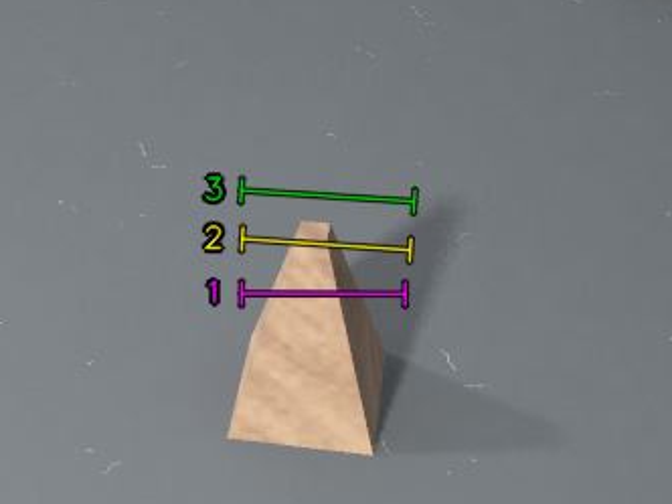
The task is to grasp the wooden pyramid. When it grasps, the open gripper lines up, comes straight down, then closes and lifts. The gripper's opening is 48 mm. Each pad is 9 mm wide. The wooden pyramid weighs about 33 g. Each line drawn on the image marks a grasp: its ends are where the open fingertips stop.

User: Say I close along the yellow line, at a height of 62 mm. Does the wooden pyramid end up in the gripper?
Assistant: Yes
